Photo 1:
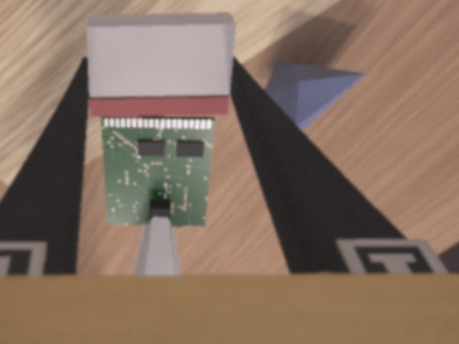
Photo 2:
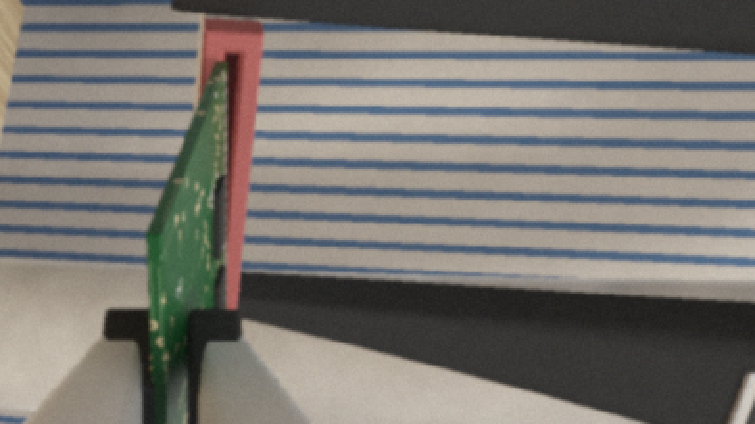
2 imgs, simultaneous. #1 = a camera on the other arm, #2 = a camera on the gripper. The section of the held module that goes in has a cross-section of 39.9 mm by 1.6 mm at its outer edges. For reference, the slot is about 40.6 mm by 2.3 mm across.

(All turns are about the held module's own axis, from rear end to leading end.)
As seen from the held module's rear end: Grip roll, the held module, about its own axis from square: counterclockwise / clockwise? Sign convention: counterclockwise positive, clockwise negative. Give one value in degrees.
+1
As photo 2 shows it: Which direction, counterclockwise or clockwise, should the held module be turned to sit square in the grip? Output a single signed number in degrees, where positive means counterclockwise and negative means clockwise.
-1
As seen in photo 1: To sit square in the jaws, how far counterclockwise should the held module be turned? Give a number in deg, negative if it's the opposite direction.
+1
